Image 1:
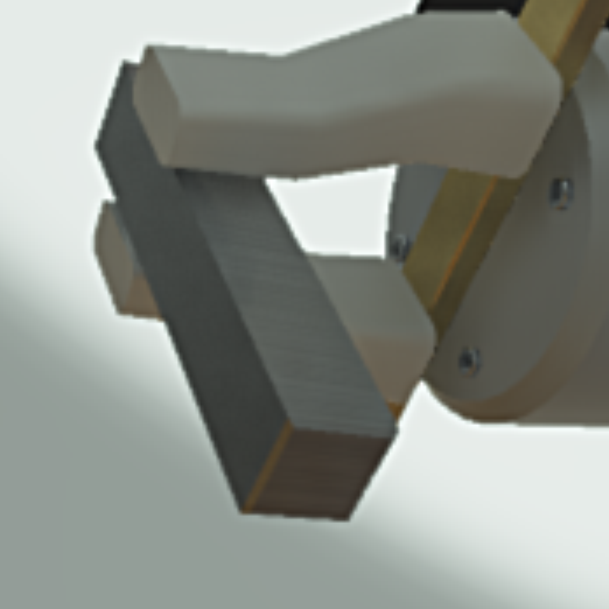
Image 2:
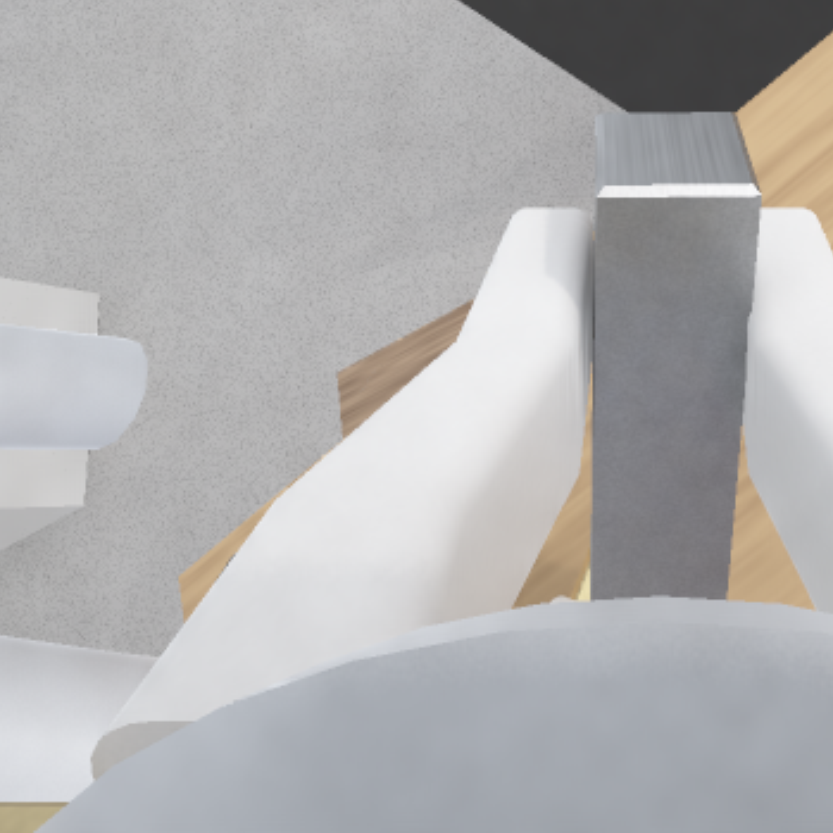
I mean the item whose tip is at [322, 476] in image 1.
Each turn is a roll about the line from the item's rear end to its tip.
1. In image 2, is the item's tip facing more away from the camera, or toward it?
away
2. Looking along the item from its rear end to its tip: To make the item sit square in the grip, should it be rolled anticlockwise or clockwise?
clockwise
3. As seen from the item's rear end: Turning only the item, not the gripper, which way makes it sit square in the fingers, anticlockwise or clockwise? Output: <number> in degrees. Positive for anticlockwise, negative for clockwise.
-5
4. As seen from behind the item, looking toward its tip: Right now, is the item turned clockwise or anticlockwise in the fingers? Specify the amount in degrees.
anticlockwise, 5°
